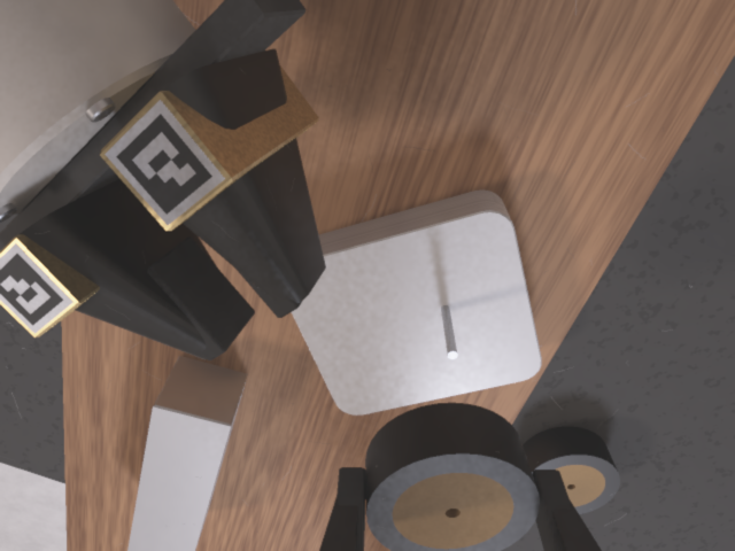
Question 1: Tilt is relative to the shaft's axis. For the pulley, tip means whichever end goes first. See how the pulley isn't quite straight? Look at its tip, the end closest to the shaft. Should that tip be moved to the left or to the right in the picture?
Right
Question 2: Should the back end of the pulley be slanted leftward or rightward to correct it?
It should be slanted leftward.
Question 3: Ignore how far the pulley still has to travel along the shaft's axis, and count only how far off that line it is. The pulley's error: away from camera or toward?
Away from the camera.
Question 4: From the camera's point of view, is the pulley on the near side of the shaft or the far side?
The far side.
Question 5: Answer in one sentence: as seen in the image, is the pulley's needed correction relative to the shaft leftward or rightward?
Its needed correction is rightward.
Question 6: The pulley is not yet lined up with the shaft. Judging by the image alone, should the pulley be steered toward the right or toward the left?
Toward the right
